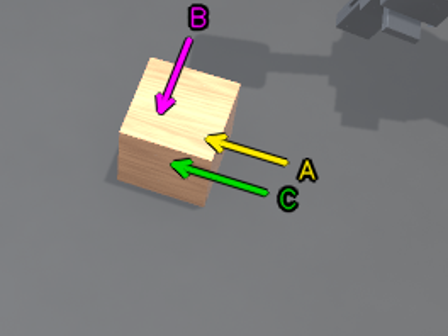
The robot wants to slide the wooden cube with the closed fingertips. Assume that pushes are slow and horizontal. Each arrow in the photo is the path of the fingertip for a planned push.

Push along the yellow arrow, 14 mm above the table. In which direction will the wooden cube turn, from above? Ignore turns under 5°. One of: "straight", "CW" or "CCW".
CCW
